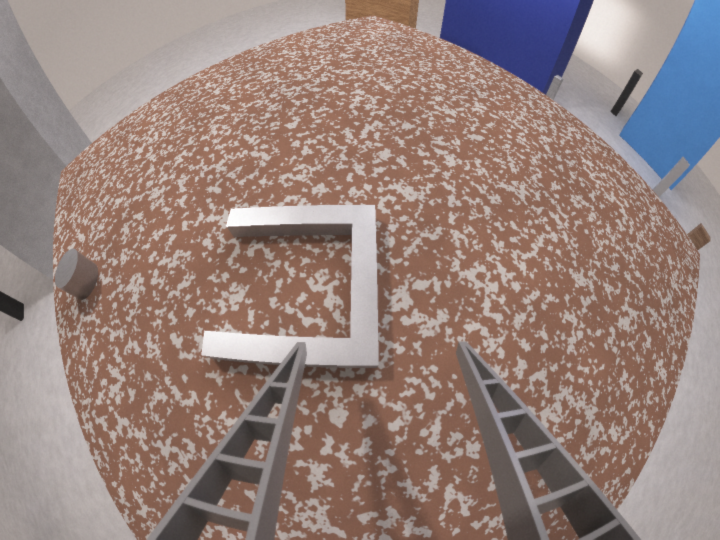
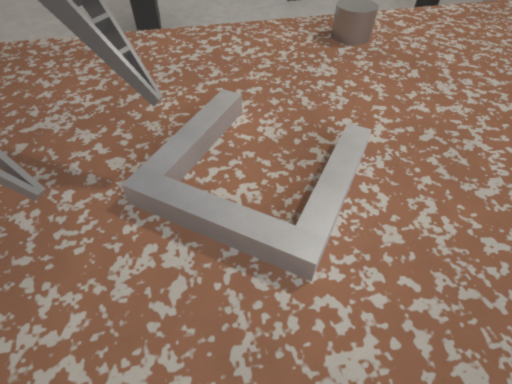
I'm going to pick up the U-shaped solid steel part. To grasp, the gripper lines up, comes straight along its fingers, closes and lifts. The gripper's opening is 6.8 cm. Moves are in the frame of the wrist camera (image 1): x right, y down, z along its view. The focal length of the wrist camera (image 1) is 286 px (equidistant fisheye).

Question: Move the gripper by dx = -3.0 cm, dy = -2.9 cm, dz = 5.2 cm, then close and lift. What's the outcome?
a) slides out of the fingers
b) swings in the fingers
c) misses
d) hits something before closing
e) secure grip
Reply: e

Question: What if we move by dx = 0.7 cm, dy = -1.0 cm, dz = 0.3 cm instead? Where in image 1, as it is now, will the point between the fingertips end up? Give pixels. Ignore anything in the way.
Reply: [399, 327]

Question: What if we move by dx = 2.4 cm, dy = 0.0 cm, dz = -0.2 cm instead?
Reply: [438, 349]

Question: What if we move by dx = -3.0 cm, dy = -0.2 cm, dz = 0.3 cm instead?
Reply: [316, 343]

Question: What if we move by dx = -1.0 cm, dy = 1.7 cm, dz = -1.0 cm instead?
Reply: [360, 394]

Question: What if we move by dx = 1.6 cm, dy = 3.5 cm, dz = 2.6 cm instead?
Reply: [406, 394]

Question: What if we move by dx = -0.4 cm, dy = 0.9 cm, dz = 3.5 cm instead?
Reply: [370, 348]
